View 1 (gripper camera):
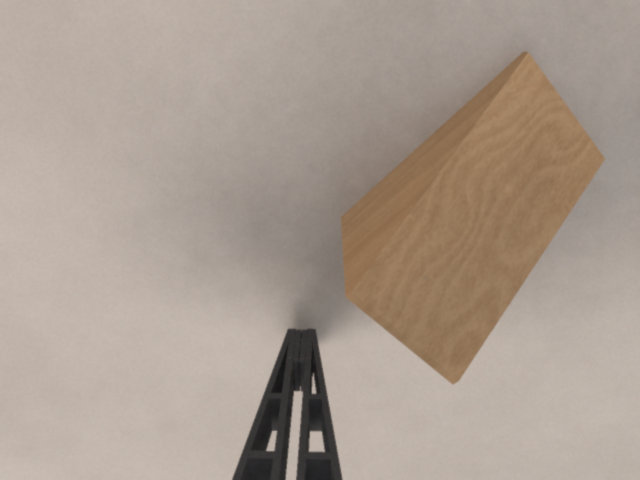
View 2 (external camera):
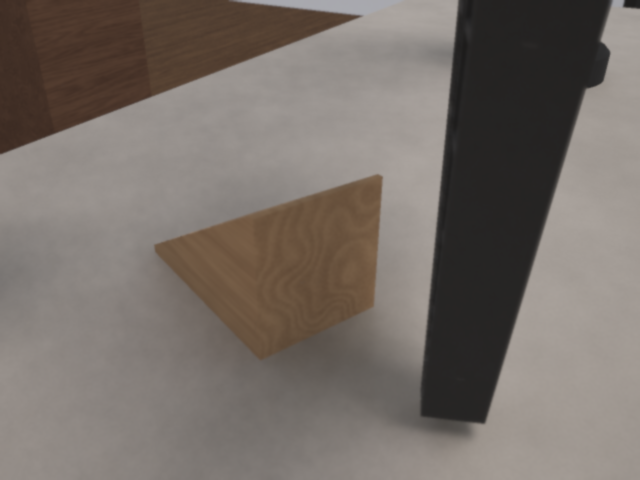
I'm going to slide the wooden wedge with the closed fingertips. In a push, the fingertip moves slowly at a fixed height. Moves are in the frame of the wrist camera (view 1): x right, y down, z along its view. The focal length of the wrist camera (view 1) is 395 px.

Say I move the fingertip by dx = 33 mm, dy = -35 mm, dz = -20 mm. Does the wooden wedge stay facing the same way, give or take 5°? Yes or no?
Yes
